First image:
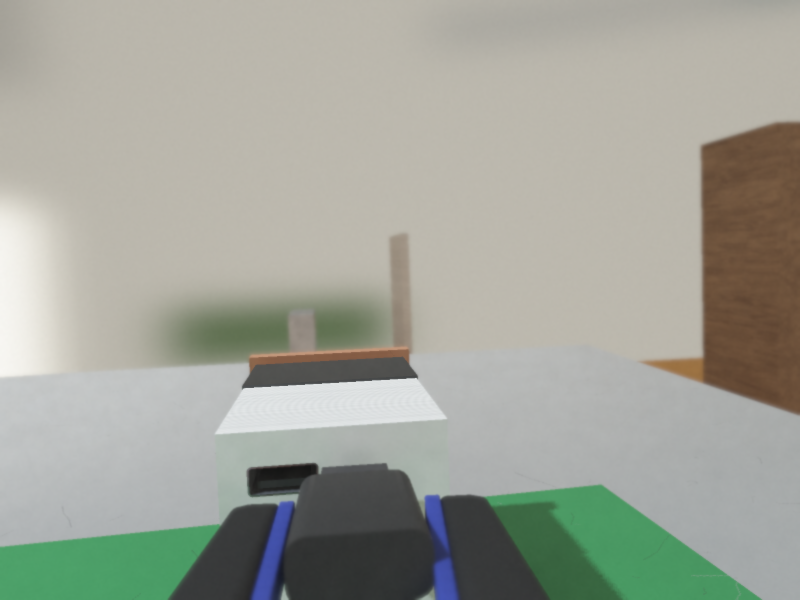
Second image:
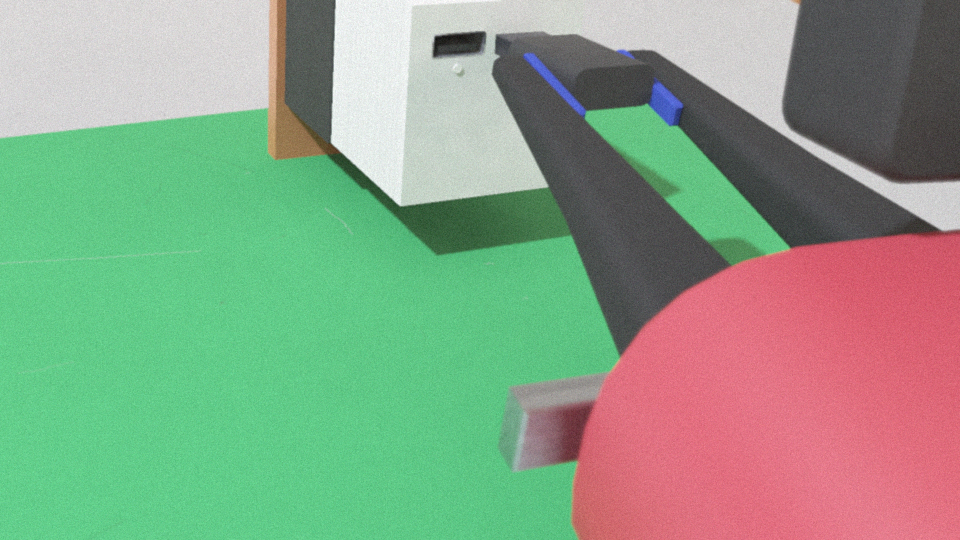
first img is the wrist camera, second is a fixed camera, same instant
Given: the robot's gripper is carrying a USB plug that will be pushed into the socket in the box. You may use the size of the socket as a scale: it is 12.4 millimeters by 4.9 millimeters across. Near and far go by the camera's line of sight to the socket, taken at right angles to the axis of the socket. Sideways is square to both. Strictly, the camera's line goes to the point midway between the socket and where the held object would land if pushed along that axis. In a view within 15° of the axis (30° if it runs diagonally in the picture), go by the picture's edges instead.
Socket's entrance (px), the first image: (283, 479)
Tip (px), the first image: (354, 477)
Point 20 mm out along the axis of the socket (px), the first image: (274, 524)
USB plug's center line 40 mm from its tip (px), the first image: (360, 567)
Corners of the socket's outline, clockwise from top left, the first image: (248, 469), (316, 464), (317, 490), (249, 495)
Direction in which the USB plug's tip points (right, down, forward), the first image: [-0.08, 0.01, 1.00]
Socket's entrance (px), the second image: (459, 44)
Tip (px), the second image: (518, 42)
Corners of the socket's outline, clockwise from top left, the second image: (434, 35), (485, 32), (483, 53), (432, 57)
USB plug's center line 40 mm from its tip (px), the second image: (614, 87)
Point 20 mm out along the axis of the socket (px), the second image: (502, 72)
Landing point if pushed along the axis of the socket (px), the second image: (512, 38)
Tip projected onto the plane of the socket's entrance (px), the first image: (354, 471)

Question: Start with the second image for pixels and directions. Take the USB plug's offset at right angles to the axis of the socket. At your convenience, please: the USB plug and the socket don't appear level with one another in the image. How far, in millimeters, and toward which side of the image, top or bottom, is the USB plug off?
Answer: Toward the top, 7.2 mm

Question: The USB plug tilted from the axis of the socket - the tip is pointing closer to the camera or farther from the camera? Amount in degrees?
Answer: Farther, 3°

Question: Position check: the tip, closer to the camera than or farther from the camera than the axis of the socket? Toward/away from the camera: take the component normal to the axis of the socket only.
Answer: Farther

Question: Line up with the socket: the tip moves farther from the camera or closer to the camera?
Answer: Closer

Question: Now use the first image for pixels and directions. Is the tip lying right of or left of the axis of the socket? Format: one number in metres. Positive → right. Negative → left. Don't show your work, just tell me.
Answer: 0.0131

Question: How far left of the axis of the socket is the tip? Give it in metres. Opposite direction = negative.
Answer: -0.0131
